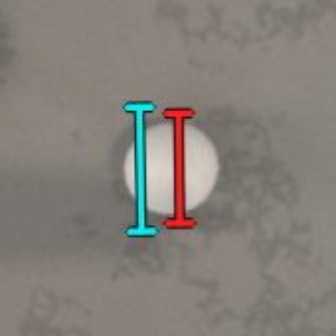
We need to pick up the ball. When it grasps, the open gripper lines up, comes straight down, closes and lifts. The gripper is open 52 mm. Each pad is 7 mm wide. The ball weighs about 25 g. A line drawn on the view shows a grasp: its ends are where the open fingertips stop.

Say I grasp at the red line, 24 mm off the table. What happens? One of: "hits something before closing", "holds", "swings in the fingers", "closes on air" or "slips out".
holds
